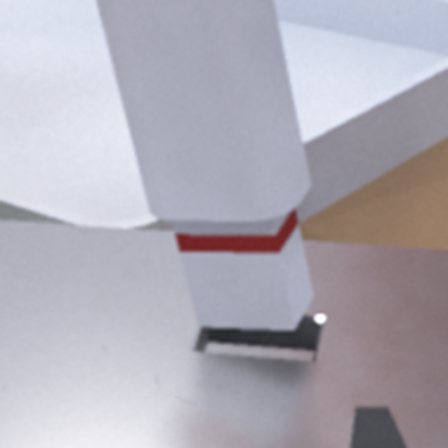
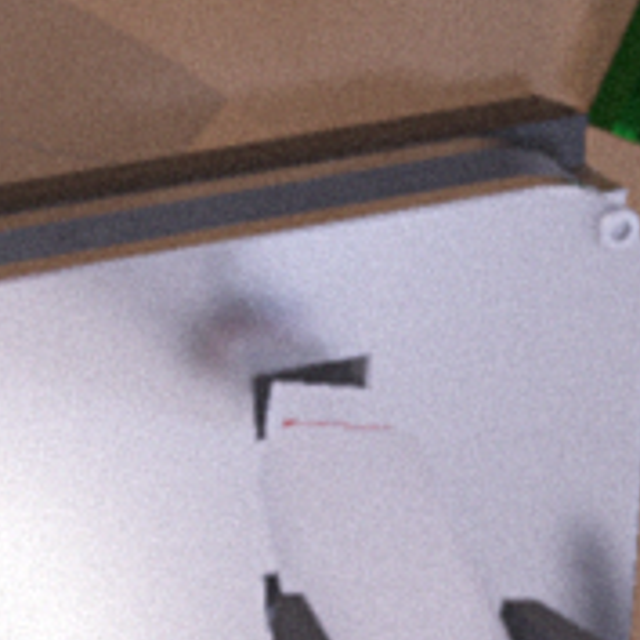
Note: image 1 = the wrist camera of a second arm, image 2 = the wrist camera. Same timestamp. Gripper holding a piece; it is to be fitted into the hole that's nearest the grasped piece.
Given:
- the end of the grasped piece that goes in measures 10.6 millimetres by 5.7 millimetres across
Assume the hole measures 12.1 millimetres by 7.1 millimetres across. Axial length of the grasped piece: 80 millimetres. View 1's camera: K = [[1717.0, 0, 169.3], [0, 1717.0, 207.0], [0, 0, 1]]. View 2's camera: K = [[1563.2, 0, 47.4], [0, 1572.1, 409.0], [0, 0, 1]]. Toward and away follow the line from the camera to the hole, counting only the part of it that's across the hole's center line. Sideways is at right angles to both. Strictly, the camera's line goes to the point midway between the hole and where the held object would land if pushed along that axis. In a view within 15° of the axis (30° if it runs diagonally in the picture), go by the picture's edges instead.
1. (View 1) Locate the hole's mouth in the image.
(257, 333)
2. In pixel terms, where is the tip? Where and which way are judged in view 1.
(256, 313)
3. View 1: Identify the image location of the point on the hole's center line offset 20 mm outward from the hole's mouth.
(252, 161)
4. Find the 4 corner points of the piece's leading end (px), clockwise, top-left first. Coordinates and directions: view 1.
(220, 298), (311, 301), (293, 330), (201, 326)
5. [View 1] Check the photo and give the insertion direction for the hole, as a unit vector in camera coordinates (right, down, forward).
[0.05, 0.86, 0.51]
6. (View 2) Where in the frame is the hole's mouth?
(312, 397)
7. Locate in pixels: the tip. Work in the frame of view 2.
(319, 409)
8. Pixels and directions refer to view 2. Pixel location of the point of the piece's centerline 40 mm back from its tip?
(395, 630)
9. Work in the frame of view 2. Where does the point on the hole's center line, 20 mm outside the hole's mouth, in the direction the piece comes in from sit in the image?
(380, 490)
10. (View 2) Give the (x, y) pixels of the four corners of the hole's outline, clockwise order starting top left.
(254, 377), (366, 357), (367, 417), (258, 438)
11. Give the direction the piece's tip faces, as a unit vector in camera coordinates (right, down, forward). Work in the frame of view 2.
[0.00, -0.44, 0.90]
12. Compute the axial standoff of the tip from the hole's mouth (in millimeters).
2 mm
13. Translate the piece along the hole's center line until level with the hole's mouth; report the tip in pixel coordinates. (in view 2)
(311, 398)
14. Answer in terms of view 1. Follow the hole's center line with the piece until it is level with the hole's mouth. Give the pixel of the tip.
(256, 334)
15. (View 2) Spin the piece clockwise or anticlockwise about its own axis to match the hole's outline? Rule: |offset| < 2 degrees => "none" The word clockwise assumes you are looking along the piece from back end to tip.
anticlockwise
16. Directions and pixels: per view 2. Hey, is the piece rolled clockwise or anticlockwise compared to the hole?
clockwise
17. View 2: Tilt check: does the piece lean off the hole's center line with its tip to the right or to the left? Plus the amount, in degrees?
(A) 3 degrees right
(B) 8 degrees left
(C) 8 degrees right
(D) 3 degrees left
C
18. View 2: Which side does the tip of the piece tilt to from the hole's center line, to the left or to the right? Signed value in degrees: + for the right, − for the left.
8
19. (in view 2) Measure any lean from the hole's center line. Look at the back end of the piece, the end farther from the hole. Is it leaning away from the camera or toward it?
Toward it
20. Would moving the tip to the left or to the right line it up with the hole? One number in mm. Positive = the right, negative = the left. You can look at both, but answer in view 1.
0
